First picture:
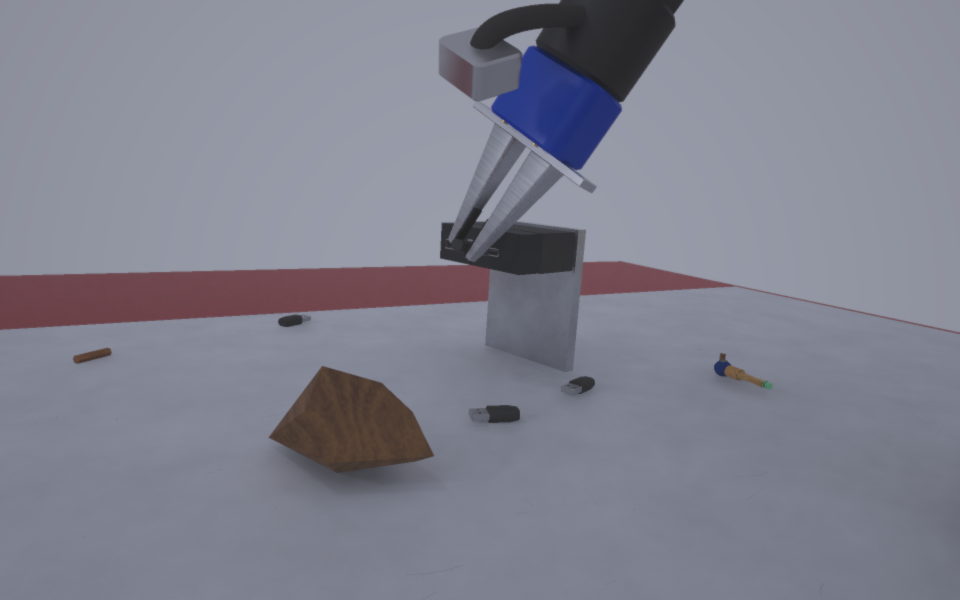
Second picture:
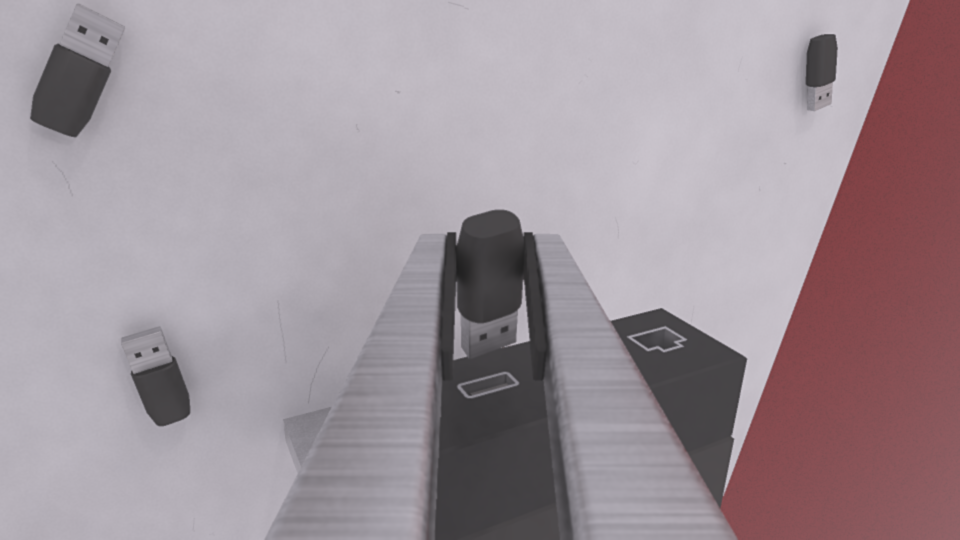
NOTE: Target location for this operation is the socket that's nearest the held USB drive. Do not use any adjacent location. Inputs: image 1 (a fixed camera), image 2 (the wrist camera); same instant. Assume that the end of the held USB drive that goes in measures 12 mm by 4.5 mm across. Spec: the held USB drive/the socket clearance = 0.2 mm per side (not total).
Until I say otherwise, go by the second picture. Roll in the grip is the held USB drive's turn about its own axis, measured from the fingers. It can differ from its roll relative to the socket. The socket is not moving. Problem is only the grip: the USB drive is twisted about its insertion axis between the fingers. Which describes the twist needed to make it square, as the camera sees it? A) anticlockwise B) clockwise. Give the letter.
B

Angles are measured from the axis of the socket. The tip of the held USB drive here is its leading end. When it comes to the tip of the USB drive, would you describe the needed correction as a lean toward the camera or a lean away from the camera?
Toward
